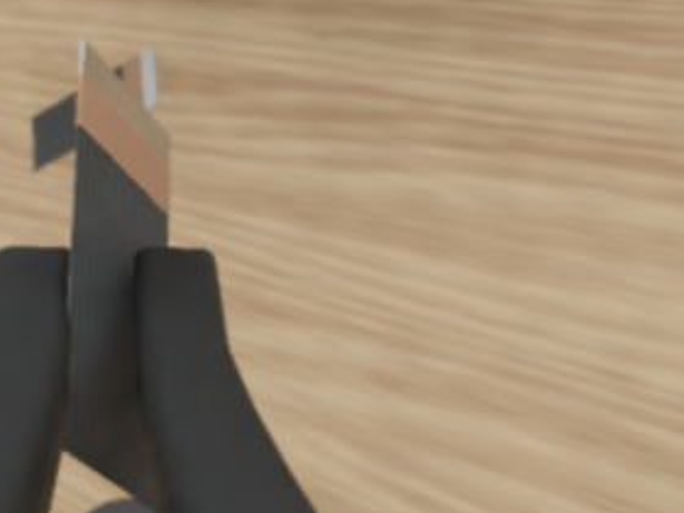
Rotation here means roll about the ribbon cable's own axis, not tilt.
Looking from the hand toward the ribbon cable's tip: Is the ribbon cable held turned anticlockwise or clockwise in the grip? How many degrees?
Anticlockwise, 29.7°
